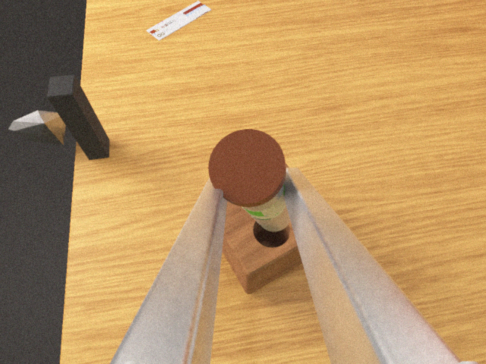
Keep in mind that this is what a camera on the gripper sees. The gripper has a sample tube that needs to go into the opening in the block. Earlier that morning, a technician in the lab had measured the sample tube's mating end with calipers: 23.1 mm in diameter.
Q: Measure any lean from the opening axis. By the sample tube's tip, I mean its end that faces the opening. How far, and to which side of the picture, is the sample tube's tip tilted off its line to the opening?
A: 6.4° to the right

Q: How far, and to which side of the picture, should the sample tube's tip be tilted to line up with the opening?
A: 6.4° to the left

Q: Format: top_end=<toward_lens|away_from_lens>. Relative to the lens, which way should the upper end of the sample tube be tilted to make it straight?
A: top_end=away_from_lens

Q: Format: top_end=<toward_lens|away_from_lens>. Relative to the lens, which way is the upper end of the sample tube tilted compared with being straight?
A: top_end=toward_lens

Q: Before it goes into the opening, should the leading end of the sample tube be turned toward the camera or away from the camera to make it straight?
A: toward
